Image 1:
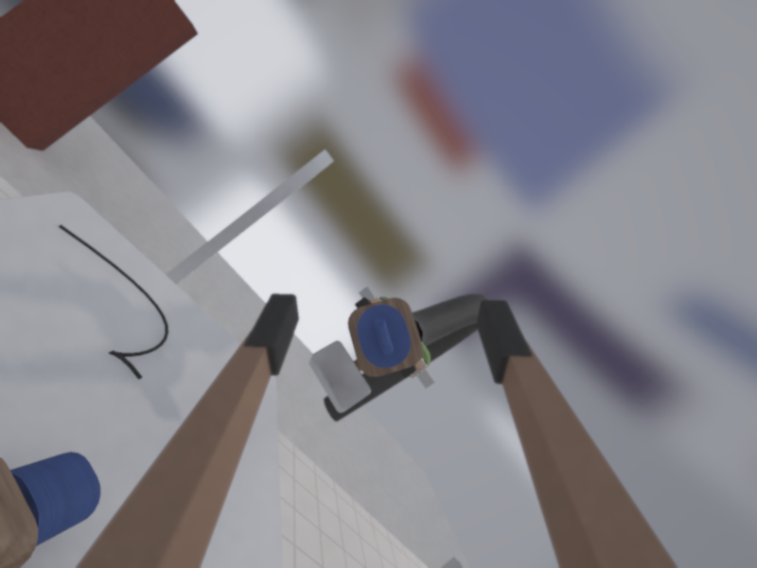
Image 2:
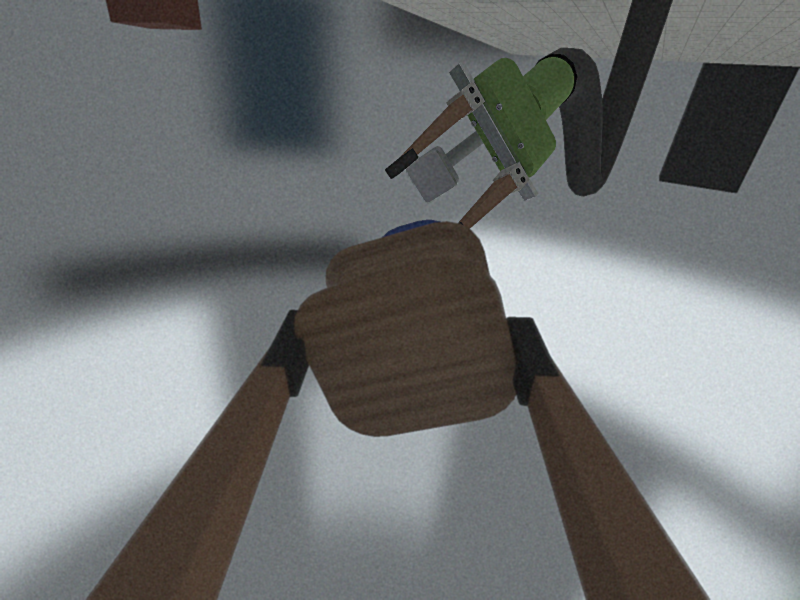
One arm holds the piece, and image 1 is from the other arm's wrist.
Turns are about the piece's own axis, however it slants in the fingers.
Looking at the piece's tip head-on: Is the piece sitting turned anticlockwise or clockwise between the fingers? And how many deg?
18° clockwise

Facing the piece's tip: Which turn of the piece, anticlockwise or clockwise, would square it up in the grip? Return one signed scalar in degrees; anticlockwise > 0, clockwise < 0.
18

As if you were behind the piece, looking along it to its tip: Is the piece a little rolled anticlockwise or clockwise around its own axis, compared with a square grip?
Anticlockwise
